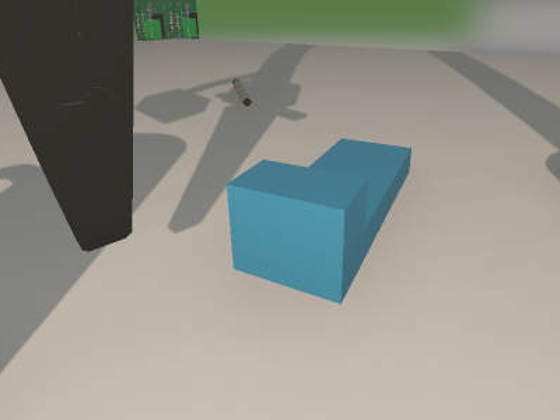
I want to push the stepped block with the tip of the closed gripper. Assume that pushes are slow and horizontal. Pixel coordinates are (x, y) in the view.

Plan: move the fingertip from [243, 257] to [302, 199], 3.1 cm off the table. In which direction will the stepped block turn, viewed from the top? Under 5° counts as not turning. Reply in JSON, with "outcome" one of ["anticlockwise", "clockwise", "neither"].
{"outcome": "neither"}
